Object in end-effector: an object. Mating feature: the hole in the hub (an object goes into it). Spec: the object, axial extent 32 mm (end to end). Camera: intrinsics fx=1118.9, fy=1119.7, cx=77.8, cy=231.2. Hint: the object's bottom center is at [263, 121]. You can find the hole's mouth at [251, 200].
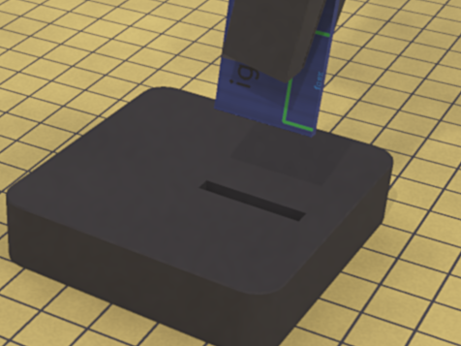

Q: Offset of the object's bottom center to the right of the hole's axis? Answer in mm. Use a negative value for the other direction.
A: 1
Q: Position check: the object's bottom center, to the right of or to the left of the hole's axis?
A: Right
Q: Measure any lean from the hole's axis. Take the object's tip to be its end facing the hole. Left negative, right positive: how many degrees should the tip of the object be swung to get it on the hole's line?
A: 3°
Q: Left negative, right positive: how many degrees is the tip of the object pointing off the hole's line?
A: -3°
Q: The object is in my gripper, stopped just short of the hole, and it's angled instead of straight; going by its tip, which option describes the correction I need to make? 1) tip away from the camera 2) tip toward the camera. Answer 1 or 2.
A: 1
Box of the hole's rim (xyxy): [198, 180, 306, 221]
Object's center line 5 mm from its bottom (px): [266, 100]
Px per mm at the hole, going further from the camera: 2.3
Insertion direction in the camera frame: [0.01, 0.83, 0.56]
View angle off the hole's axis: 58°
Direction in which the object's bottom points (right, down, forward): [-0.07, 0.89, 0.46]
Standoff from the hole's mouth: 21 mm
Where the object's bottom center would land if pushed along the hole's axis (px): [256, 199]
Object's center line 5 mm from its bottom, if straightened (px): [265, 101]
